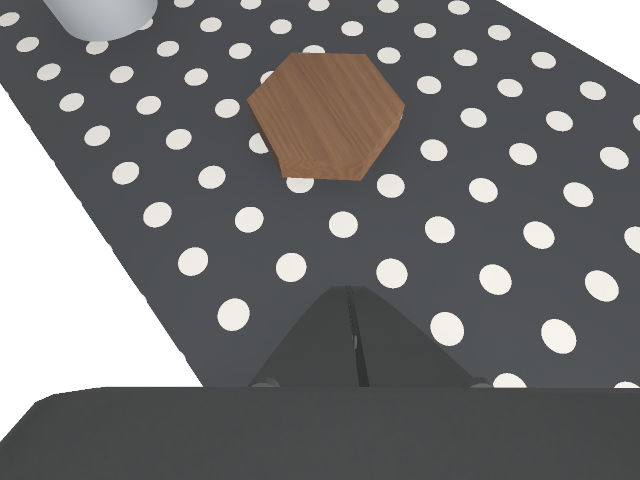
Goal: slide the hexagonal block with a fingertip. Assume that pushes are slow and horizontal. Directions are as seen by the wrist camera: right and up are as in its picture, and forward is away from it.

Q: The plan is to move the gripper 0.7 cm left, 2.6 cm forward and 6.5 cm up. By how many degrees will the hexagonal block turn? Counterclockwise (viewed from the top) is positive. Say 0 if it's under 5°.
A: 0

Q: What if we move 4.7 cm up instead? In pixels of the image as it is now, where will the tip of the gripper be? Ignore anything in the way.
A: (347, 146)
